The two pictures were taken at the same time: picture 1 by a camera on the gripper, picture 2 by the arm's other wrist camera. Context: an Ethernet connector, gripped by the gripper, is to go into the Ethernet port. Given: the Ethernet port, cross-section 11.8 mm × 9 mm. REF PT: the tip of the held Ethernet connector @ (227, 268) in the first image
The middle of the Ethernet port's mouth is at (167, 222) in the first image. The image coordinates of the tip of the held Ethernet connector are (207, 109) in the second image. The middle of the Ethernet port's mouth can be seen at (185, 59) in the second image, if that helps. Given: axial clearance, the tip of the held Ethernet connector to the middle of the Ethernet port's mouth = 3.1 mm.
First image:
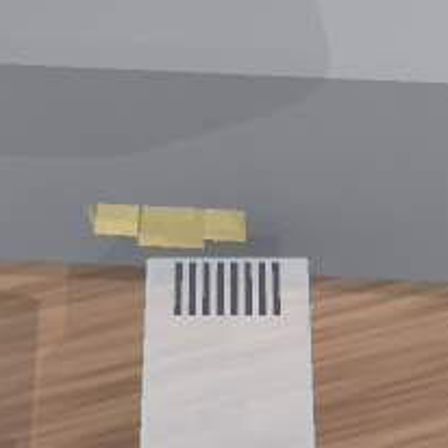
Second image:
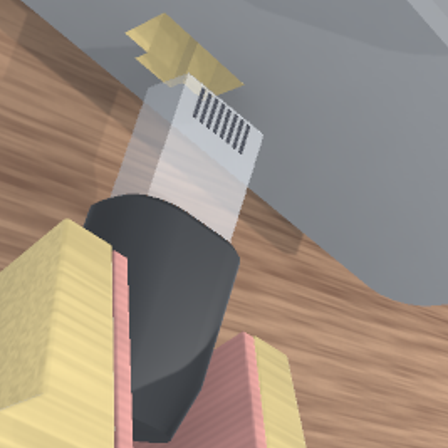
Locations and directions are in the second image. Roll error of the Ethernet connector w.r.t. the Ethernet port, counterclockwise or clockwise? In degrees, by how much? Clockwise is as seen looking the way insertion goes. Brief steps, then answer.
Across its leading end, its midline runs from (168, 78) to (243, 138)
Matched to the Ethernet port, that would run from (167, 79) to (244, 138)
So it's rolled about 2° clockwise
Answer: Clockwise, 2°

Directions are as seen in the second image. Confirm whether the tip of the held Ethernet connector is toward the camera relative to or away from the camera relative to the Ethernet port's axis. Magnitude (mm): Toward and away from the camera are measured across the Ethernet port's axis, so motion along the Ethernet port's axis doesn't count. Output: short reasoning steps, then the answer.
The second image: leading end at (207, 109), Ethernet port at (185, 59)
The first image: leading end at (227, 268), Ethernet port at (167, 222)
Let g be the gap along the axis, d the offset away from the second image's camera, and s the offset to the right in the second image
s ≈ 4.1 mm
In the second image it looks 3.8 mm out along the axis: 0.83 g + 0.56 d - 0.01 s = 3.8
In the first image it looks 4.7 mm across the axis (right is positive): 0.58 d + 0.82 s = 4.7
Solving: g = 3.1 mm, d = 2.3 mm
Answer: Away, 2.3 mm

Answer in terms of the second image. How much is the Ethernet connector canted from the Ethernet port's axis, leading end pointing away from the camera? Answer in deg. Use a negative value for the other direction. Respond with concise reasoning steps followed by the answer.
Leading end at (207, 109)
20 mm back along its center line: (152, 275)
If it were straight, that would be at (147, 269)
The difference has a component of 3.7 px away from the camera
At about 3.87 px/mm, that's 3.7 / 3.87 = 1.0 mm
Its rear end leans asin(1.0 / 20) = 3° that way, so its leading end points toward the camera
Answer: -3

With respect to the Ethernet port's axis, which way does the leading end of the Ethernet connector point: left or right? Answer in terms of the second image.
Left
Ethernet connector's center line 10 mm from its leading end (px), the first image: (227, 420)
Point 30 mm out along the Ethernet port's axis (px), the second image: (88, 305)
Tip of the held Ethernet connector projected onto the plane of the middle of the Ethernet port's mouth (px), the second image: (216, 86)
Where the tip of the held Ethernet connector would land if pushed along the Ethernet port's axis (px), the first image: (229, 225)

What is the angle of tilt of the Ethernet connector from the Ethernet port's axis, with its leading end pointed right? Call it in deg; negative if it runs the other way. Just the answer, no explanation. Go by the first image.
-3

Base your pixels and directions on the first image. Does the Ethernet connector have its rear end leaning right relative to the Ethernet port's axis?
Yes
